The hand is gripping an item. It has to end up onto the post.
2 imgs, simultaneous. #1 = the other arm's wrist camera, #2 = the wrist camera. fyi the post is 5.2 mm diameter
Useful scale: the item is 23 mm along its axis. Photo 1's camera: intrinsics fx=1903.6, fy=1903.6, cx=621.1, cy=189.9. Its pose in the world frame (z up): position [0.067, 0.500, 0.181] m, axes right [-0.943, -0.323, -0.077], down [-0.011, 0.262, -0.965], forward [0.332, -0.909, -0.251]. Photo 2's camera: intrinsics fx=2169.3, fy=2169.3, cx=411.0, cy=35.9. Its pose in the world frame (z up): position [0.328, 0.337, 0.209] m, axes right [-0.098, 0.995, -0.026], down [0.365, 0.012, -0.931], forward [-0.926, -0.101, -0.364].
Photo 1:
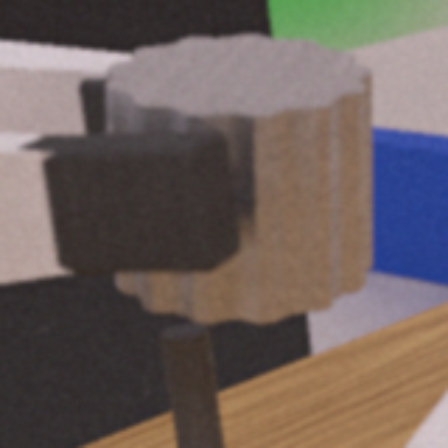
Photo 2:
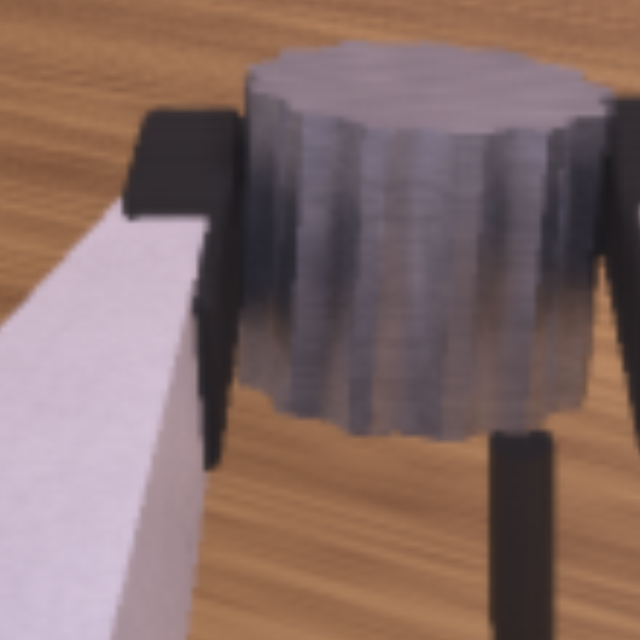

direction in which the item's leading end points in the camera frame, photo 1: [-0.05, 0.93, 0.36]
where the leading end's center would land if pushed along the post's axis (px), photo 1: (250, 306)
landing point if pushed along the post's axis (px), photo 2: (412, 416)
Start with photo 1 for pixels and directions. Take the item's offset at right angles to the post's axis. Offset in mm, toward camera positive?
-6 mm
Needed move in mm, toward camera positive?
6 mm
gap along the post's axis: 4 mm
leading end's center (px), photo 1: (245, 269)
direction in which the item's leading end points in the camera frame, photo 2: [-0.06, 0.97, 0.22]
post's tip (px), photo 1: (184, 330)
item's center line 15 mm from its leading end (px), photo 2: (423, 187)
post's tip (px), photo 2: (520, 441)
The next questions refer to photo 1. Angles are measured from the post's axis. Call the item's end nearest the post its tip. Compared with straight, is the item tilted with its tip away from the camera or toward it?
It's tilted with its tip away from the camera.
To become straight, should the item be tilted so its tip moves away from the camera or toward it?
It should be tilted so its tip moves toward the camera.
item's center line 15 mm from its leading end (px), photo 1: (242, 145)
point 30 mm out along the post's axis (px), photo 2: (517, 87)
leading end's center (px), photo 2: (411, 368)
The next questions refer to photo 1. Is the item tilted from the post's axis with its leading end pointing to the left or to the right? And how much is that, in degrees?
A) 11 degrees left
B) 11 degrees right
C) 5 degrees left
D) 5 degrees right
C
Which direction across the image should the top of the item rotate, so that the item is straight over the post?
Left
